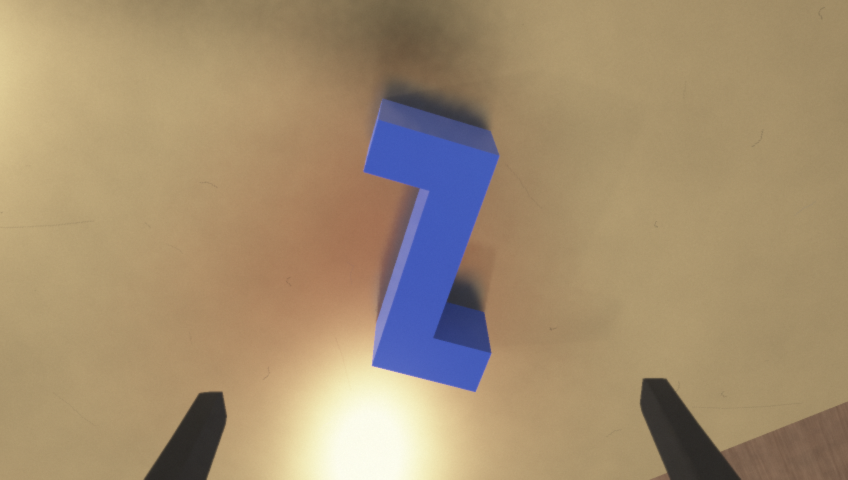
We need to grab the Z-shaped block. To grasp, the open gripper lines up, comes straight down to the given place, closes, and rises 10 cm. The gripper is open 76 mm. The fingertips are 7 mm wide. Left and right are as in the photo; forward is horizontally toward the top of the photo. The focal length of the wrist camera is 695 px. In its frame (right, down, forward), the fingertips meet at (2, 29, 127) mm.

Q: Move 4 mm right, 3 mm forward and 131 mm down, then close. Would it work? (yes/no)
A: yes

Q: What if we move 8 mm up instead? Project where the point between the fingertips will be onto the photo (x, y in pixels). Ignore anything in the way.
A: (433, 426)

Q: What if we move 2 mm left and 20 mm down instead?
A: (422, 338)

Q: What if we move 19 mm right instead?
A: (538, 395)
